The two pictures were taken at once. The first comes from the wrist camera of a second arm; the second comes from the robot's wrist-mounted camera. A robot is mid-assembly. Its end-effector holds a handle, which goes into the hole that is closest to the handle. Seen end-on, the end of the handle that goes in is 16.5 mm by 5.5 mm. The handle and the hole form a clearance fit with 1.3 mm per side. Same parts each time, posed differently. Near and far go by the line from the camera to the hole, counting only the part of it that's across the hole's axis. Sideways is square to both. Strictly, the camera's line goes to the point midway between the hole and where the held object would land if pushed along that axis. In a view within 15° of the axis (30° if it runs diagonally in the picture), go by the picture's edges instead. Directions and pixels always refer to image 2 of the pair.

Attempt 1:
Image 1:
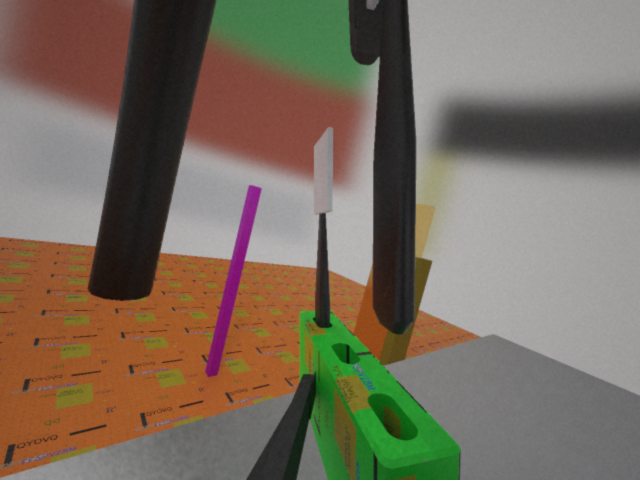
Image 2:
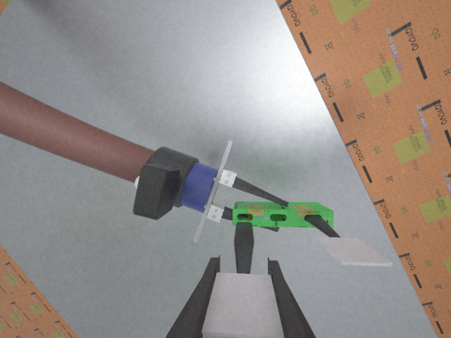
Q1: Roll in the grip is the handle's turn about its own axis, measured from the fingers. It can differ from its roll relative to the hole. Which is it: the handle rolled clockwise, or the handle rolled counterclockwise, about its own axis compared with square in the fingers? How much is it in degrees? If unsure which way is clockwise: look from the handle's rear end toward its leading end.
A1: 0°
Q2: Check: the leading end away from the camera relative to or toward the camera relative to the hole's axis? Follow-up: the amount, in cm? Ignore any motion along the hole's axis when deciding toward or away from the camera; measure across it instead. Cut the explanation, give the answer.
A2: toward, 0.02 cm

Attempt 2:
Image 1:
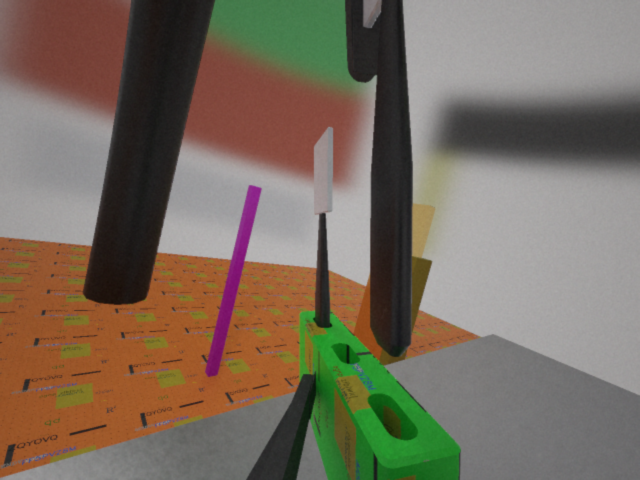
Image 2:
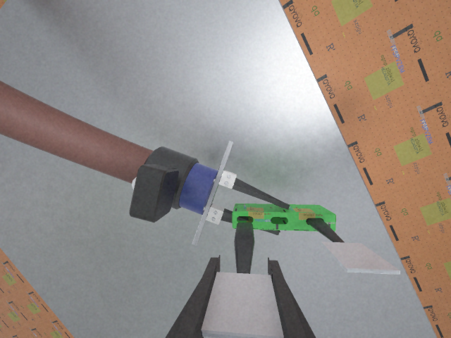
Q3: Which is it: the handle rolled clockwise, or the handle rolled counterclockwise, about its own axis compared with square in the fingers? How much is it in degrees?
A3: 0°
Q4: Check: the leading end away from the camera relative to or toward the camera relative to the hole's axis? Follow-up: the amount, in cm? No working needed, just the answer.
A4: toward, 0.08 cm

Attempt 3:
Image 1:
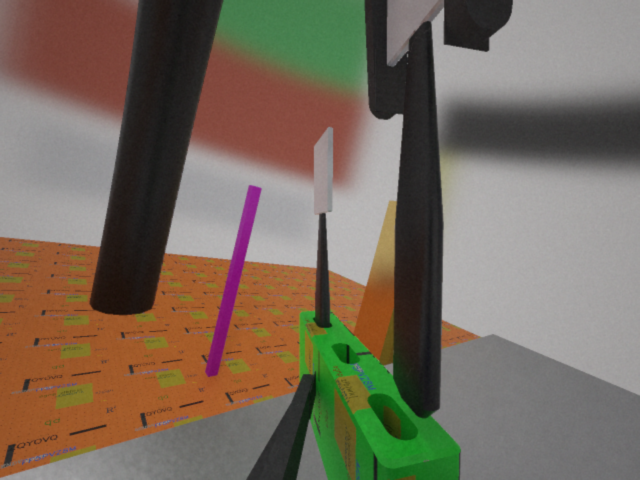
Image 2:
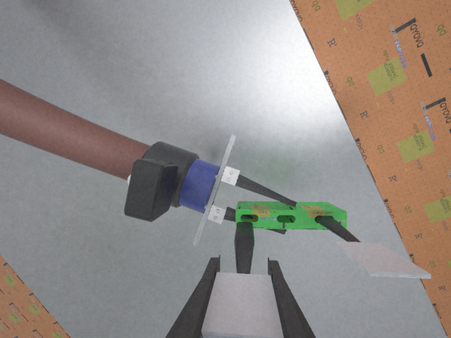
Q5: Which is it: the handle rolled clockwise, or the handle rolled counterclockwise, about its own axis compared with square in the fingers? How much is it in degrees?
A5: 0°
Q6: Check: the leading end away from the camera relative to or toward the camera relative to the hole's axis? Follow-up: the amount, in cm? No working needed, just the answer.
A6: away, 0.41 cm

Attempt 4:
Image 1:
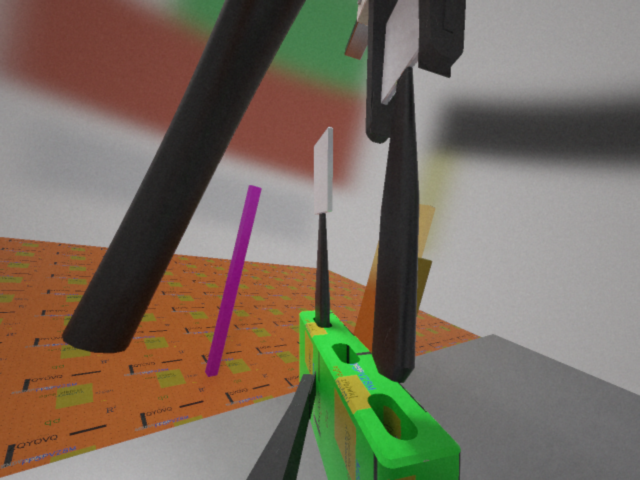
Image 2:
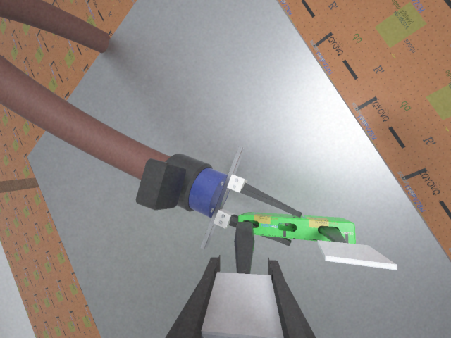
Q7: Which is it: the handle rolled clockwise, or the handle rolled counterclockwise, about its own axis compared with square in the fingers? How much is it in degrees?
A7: 0°
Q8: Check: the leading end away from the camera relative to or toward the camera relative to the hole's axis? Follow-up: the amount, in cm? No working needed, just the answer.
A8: away, 0.19 cm

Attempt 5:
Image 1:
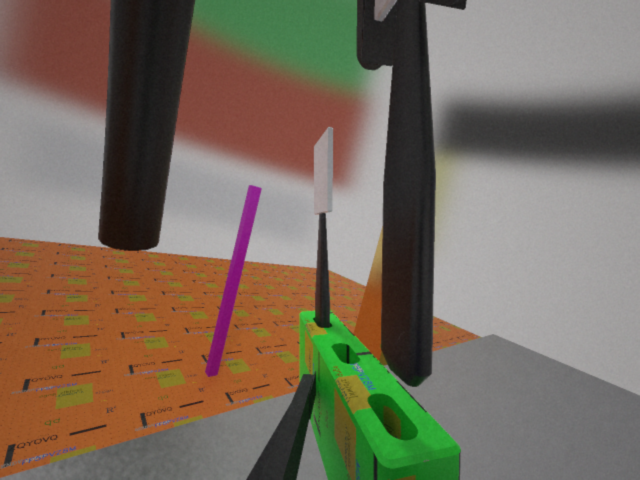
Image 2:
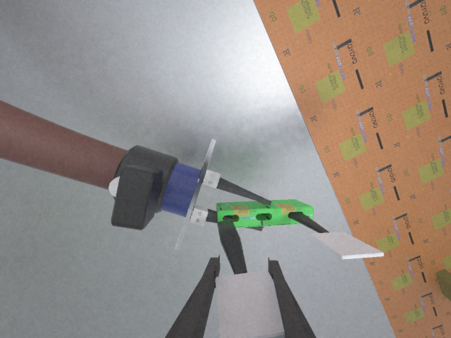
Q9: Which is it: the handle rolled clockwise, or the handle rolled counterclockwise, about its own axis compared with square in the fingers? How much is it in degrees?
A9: counterclockwise, 4°
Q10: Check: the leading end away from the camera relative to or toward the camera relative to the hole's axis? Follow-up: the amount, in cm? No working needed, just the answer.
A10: toward, 0.36 cm
